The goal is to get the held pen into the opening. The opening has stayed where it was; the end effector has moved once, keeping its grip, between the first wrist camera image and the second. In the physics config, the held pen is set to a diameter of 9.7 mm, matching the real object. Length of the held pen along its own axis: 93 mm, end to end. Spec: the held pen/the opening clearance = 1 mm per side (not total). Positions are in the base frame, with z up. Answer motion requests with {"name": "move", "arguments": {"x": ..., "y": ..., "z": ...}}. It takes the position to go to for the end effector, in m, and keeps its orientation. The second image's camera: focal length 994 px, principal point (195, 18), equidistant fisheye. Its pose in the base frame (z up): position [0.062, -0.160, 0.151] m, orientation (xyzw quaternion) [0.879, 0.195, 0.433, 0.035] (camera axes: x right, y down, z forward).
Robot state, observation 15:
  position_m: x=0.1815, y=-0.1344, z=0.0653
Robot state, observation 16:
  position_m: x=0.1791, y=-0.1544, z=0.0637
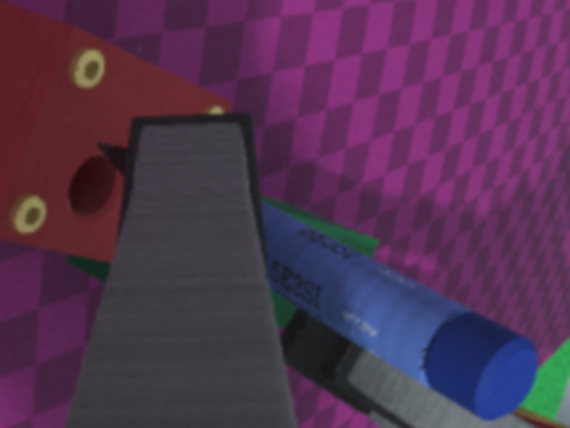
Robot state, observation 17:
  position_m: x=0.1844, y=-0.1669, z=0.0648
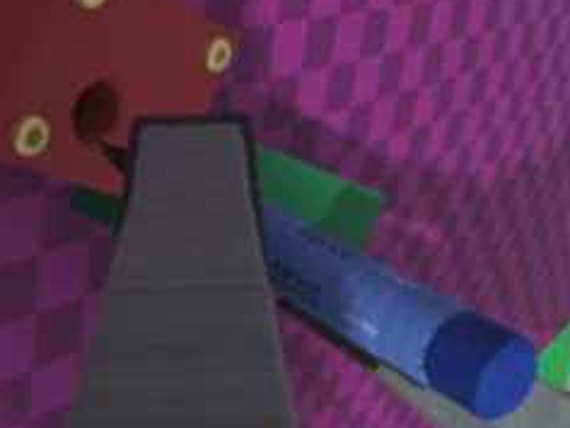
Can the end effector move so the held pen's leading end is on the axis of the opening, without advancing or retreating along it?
{"name": "move", "arguments": {"x": 0.1843, "y": -0.1621, "z": 0.0648}}
